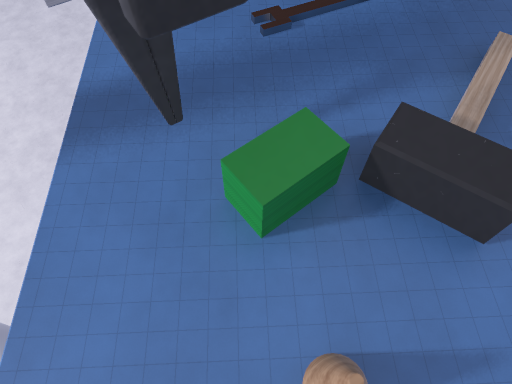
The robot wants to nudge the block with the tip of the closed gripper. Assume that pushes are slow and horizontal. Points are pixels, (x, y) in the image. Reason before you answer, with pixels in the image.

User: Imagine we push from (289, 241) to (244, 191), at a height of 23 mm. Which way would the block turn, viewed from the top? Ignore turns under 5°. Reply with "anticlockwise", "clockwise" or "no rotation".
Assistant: Center of mass: (283, 172)
Looking along the push, its line passes 35 mm left of the center of mass.
Pushing on the left turns it clockwise.
Answer: clockwise
